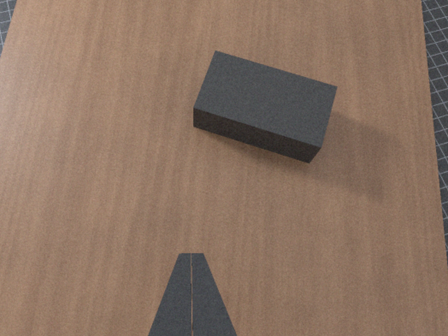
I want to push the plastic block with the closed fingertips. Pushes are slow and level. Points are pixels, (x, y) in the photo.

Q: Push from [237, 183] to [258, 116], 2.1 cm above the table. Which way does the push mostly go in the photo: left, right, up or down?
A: up

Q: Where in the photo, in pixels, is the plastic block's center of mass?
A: [262, 107]

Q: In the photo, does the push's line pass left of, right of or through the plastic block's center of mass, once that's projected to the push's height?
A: Through it

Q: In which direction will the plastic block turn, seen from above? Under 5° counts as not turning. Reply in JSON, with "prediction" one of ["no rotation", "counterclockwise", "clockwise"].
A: {"prediction": "no rotation"}
